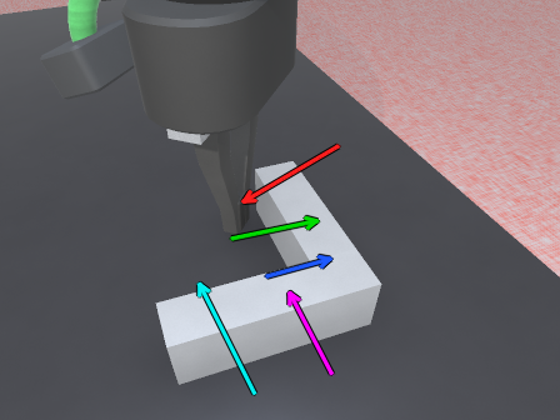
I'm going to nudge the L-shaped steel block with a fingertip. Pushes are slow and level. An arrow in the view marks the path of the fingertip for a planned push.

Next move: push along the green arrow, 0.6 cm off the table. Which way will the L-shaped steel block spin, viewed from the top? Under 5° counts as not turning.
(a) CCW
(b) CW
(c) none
b
